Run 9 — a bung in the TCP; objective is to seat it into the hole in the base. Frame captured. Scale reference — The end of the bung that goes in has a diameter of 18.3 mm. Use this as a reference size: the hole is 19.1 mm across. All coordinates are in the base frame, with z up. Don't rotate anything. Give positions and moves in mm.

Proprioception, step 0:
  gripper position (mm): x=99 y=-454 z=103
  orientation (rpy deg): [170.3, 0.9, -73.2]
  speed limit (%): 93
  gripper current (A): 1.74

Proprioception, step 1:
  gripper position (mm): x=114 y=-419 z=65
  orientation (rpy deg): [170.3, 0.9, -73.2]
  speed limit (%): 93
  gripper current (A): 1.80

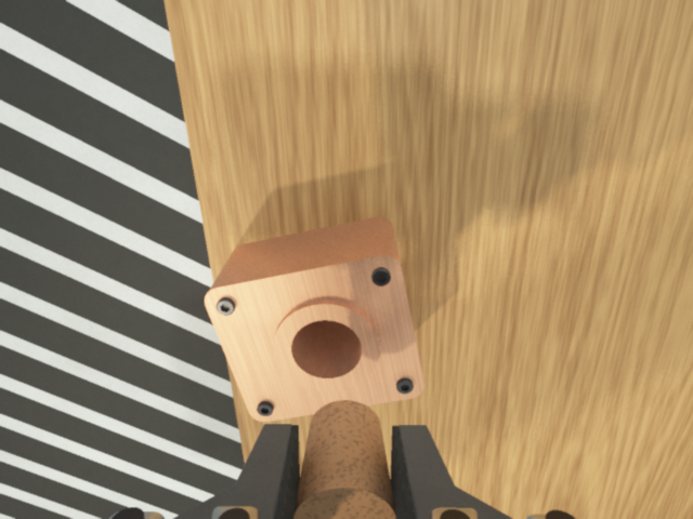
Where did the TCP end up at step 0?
x=99 y=-454 z=103

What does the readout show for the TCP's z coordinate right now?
65 mm
